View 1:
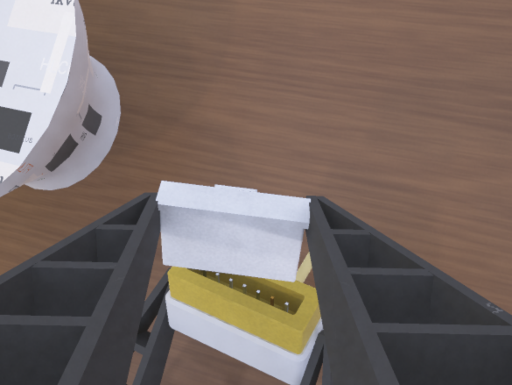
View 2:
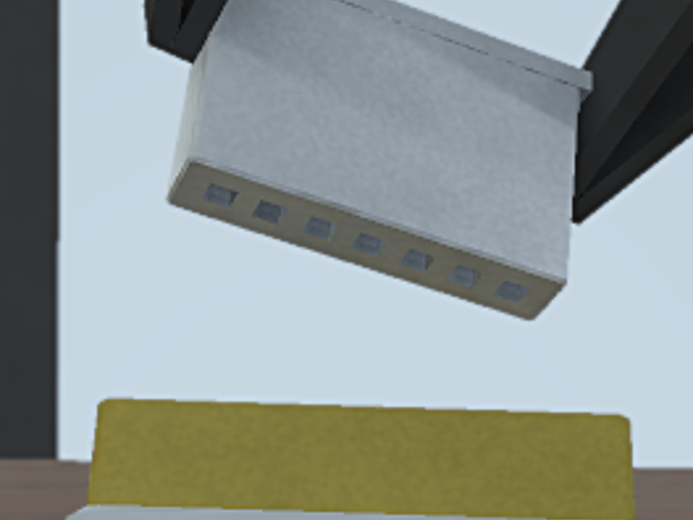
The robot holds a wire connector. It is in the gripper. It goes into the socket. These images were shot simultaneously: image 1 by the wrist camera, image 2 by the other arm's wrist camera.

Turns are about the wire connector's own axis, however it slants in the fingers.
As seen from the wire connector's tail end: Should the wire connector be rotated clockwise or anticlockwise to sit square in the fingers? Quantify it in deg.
anticlockwise, 7 degrees

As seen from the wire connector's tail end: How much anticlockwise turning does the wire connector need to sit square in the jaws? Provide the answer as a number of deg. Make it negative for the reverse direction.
7

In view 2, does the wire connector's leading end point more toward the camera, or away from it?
toward
